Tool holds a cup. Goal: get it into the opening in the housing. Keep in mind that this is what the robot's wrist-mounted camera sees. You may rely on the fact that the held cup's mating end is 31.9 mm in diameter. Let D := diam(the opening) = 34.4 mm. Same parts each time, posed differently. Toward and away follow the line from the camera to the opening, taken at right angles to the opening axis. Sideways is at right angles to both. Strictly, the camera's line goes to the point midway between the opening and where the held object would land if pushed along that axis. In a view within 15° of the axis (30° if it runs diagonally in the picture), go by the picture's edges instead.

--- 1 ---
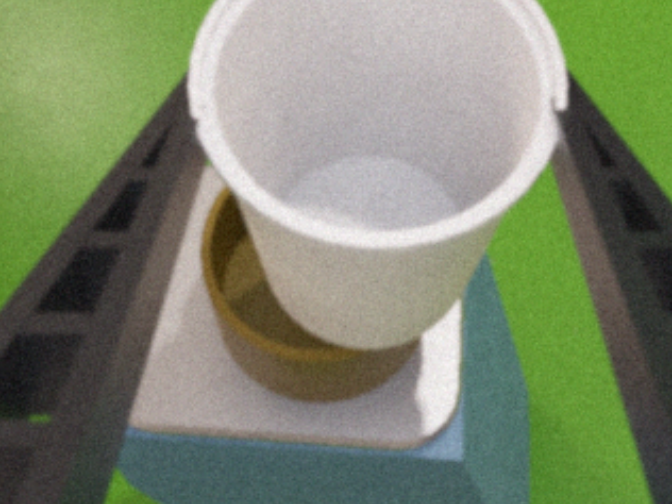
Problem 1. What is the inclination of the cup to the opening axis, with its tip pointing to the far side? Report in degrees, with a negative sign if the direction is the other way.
0
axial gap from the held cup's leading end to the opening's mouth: 4 mm

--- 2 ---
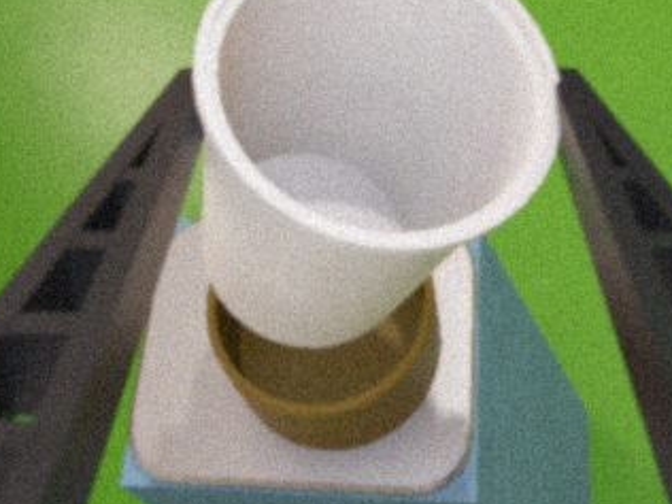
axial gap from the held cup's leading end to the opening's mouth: 15 mm

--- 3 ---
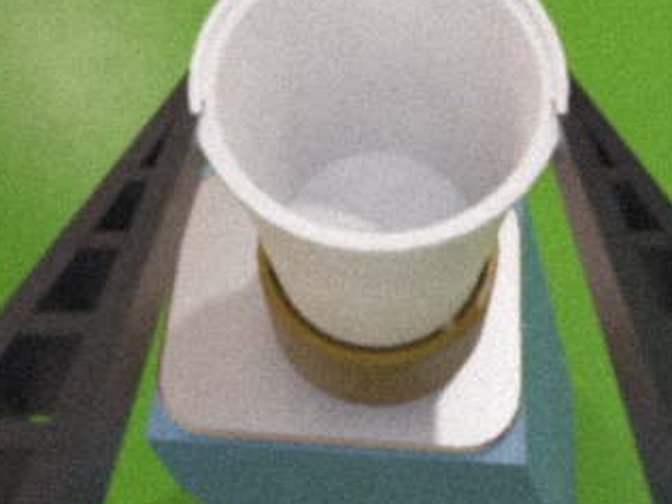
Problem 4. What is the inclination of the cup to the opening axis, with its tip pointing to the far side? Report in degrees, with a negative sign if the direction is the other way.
0
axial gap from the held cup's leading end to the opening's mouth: 0 mm

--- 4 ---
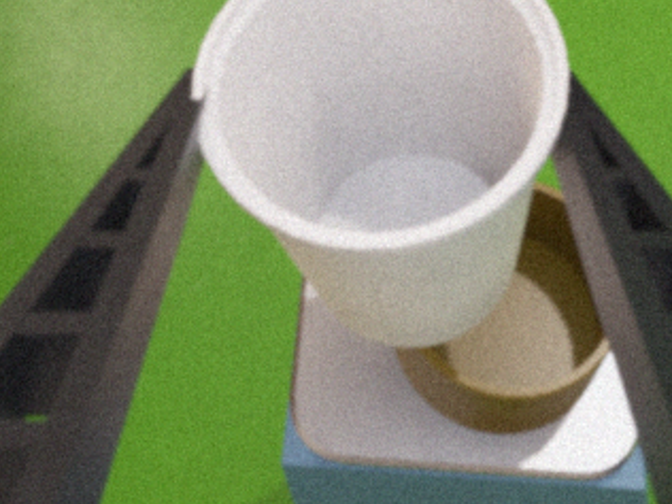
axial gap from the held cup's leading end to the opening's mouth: 12 mm

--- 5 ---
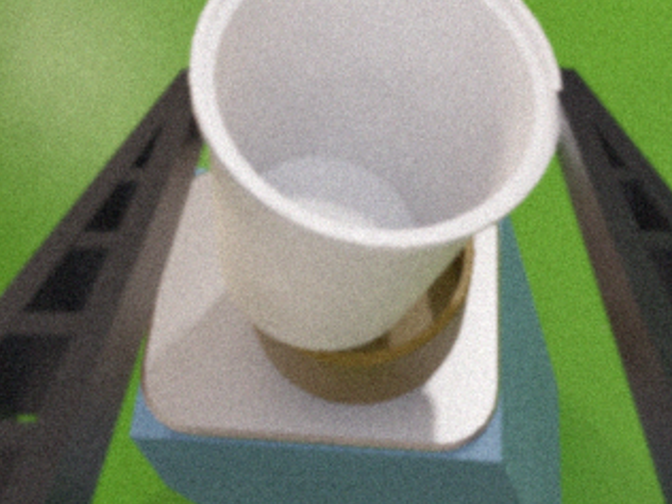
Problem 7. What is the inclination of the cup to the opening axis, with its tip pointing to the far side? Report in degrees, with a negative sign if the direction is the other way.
-1
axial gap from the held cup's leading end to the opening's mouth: 5 mm

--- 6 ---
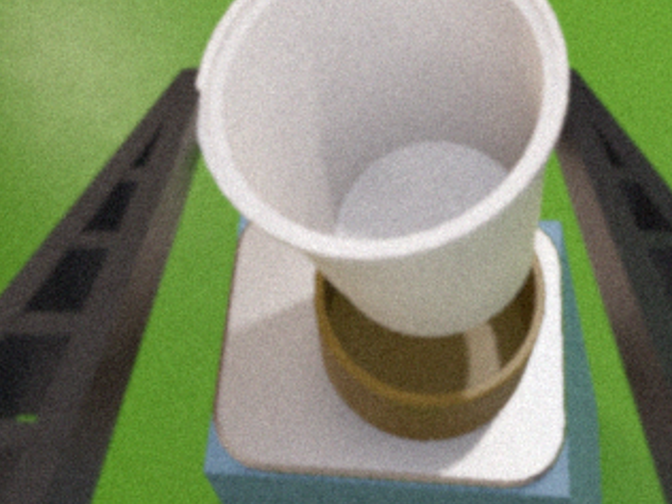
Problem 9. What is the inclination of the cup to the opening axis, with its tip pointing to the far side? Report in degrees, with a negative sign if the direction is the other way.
3
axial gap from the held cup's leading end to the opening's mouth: 11 mm
